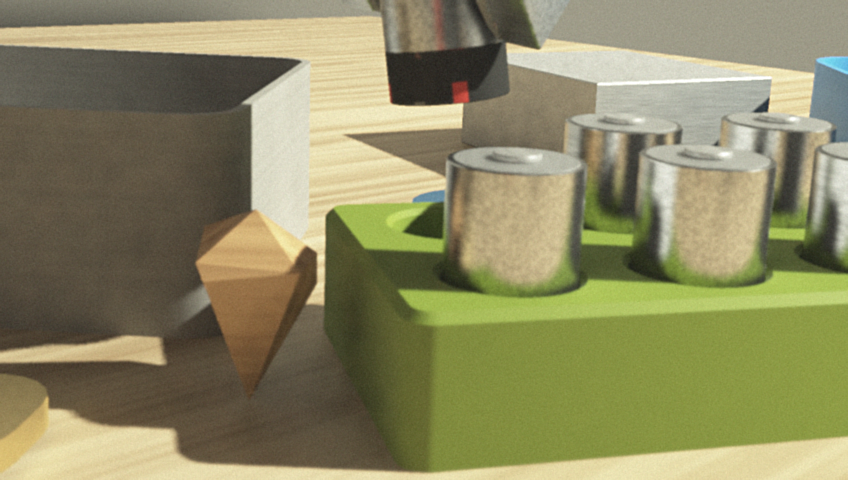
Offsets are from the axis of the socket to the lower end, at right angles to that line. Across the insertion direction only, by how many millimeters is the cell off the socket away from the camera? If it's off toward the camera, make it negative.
+2.1 mm

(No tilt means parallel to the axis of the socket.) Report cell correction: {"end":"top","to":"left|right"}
{"end":"top","to":"right"}

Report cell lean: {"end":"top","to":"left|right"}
{"end":"top","to":"left"}

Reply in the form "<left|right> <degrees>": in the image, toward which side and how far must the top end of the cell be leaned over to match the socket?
right 7.5

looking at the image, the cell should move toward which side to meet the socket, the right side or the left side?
the right side

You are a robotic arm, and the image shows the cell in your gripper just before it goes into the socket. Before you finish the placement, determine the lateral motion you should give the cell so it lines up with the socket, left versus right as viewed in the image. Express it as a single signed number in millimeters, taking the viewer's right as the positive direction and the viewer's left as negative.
+1.7 mm
